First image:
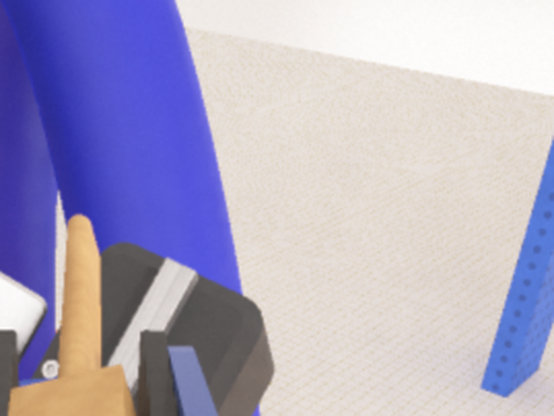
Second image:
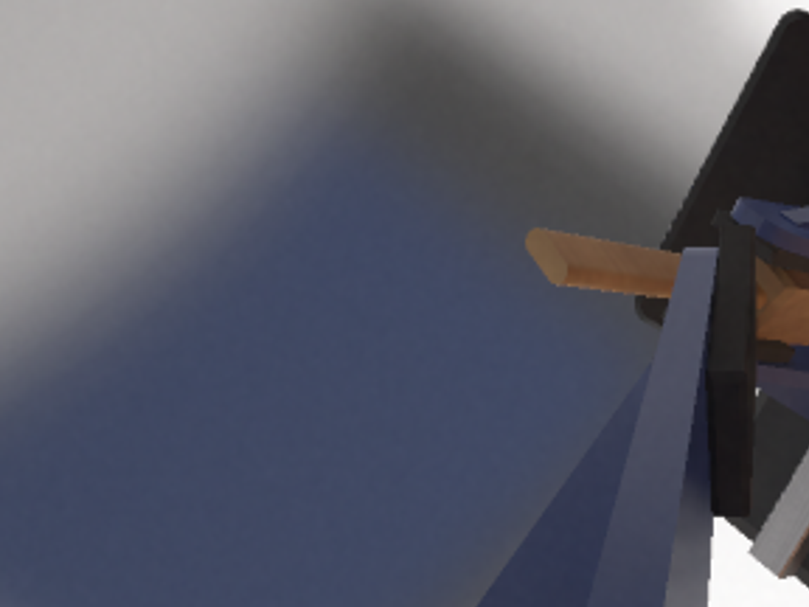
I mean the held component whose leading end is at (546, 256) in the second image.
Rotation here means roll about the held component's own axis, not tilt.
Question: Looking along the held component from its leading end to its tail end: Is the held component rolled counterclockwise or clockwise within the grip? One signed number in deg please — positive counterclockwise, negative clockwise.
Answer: -15
